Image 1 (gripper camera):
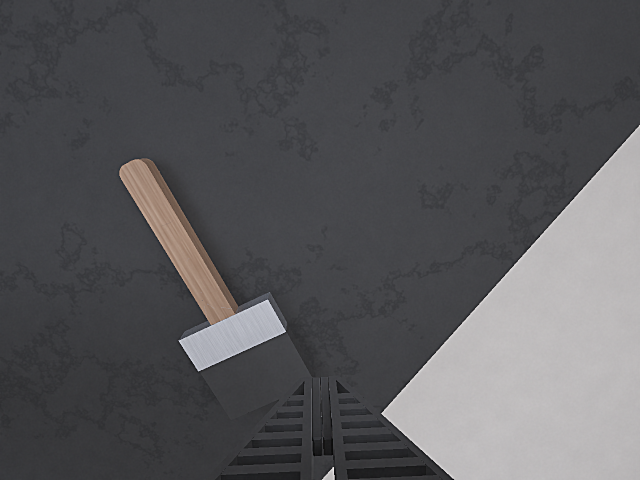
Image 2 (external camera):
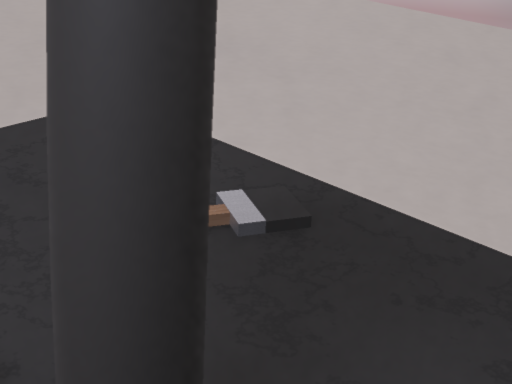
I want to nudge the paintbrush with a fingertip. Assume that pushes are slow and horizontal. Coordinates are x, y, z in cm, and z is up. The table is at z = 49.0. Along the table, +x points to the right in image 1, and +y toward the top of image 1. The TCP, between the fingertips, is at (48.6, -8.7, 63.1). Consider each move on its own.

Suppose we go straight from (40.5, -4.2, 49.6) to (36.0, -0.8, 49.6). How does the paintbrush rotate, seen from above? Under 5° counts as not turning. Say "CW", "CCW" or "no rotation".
no rotation

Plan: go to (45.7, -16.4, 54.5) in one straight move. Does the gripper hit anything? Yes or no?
No

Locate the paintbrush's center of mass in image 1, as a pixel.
(227, 320)

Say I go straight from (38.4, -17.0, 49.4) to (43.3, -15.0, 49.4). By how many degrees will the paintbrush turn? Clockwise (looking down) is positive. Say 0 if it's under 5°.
-19

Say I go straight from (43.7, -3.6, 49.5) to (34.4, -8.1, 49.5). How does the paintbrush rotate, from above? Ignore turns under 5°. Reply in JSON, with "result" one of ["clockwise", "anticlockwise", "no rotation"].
{"result": "anticlockwise"}

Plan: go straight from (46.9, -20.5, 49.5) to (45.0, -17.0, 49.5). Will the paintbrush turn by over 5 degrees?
No.
